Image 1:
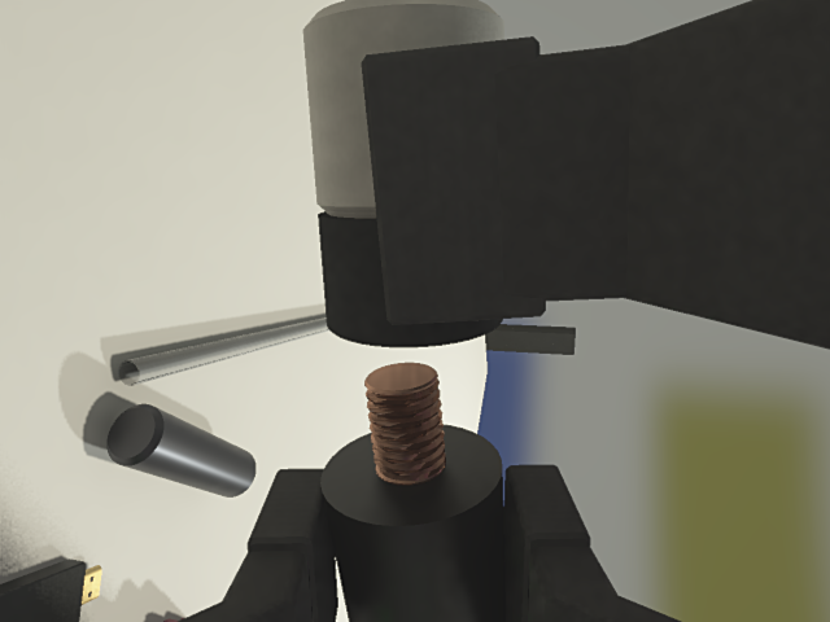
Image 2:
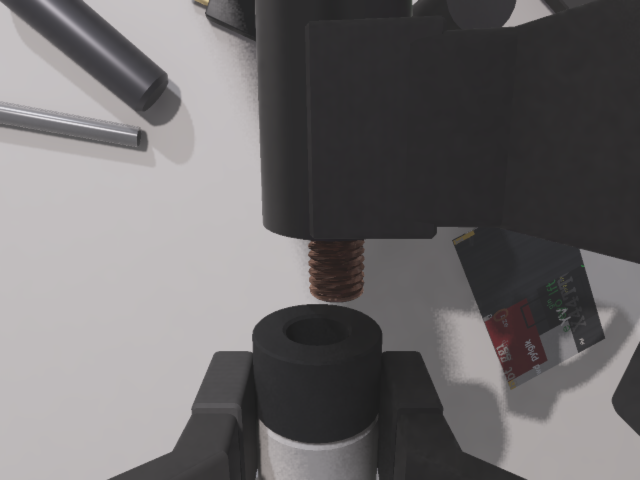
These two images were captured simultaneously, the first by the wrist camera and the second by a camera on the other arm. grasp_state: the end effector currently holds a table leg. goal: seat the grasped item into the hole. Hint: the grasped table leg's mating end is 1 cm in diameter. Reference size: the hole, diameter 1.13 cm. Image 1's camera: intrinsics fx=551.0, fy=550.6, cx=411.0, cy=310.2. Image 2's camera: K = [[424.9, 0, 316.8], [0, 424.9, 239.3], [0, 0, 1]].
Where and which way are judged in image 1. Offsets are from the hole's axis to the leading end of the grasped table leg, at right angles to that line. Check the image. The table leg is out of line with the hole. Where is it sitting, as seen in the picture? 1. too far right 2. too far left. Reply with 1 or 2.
2
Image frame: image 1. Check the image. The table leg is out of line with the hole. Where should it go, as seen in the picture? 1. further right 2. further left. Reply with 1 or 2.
1
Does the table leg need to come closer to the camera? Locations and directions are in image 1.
No.
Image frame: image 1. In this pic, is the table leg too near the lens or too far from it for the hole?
Too near
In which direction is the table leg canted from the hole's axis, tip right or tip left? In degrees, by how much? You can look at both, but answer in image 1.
left, 3.5 degrees
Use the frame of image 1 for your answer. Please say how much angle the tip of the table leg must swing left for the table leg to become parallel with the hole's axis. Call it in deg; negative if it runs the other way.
-3.5
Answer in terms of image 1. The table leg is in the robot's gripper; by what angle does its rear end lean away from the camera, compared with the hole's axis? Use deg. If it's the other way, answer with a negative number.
1.1
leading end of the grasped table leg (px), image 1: (401, 375)
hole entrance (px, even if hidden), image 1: (414, 320)
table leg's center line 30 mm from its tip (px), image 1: (422, 565)
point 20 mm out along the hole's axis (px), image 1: (419, 455)
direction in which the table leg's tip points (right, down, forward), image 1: [-0.10, -0.96, -0.28]
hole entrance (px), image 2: (317, 328)
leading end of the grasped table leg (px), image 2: (336, 291)
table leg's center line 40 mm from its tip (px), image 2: (333, 48)
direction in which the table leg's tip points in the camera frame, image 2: [0.03, 0.95, 0.31]
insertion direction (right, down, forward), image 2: [0.00, 0.97, 0.25]
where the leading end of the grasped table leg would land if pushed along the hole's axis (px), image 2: (336, 324)
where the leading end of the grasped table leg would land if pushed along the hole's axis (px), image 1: (398, 328)
